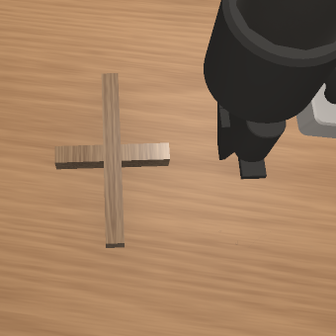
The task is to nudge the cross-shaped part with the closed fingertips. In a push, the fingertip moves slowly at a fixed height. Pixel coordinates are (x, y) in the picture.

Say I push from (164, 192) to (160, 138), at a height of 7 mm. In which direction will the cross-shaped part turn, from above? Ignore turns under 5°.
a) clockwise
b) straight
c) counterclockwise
c
